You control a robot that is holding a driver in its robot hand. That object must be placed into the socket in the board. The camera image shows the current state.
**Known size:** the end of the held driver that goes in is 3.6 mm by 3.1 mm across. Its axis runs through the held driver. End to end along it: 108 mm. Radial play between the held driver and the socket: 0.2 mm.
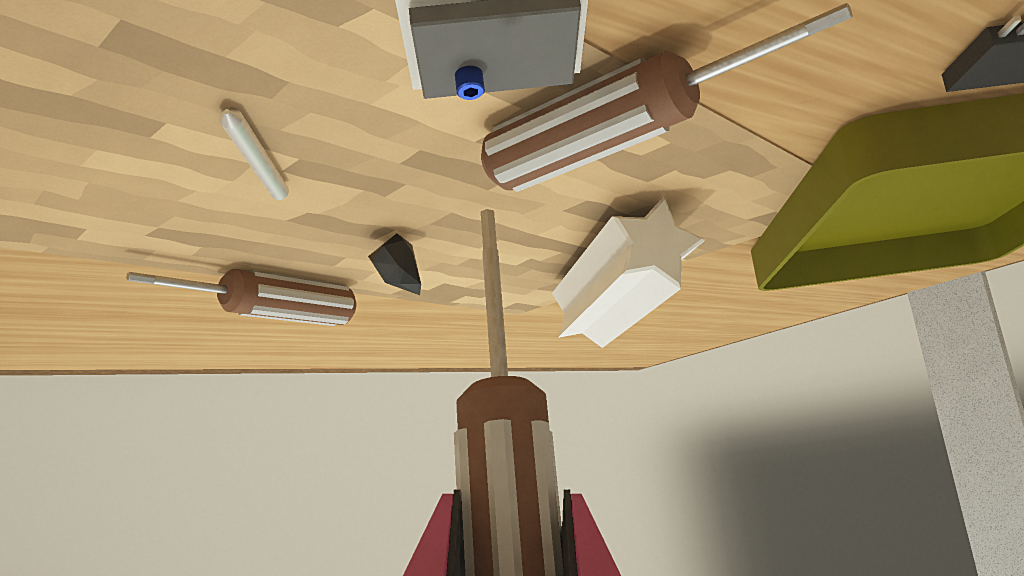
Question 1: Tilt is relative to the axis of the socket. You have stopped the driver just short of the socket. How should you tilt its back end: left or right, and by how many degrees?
Right, 2°

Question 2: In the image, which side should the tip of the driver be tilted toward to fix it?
Left

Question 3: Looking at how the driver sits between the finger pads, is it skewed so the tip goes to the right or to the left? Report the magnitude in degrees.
Left, 4 degrees

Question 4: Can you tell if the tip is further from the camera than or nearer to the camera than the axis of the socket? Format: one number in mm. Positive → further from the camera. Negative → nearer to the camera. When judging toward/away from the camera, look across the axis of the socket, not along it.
+0.5

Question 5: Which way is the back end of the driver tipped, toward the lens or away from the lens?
Toward the lens

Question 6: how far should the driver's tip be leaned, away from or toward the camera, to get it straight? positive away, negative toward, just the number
-2°

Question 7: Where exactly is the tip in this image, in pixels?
(487, 212)

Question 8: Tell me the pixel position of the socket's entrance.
(470, 92)

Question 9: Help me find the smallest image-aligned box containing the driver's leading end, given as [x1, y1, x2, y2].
[480, 208, 494, 216]

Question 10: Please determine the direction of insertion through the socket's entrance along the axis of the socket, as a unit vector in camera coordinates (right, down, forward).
[-0.12, -0.92, 0.37]

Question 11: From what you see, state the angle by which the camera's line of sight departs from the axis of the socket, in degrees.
54 degrees

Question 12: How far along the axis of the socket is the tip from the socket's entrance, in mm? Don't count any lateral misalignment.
32.9 mm

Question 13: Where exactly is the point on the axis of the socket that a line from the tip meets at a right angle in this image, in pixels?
(484, 211)

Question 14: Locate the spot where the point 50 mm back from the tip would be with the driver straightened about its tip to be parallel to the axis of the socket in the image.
(513, 426)

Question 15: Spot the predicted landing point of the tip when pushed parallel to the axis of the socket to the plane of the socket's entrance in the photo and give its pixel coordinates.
(473, 93)
